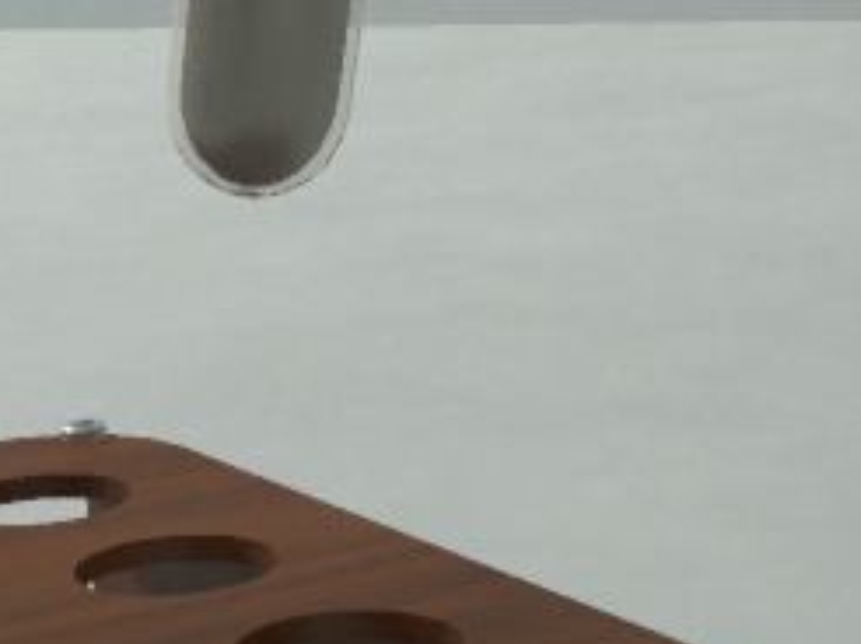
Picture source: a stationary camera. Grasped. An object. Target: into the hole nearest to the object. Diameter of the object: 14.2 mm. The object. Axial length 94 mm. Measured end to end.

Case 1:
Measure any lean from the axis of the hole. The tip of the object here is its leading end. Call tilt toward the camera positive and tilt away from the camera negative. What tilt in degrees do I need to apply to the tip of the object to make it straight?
+3°
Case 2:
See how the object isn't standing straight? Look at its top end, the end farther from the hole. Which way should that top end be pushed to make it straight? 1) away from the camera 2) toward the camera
1
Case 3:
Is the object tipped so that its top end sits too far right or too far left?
right
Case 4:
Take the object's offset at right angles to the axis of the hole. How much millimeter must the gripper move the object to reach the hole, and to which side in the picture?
7.5 mm to the left
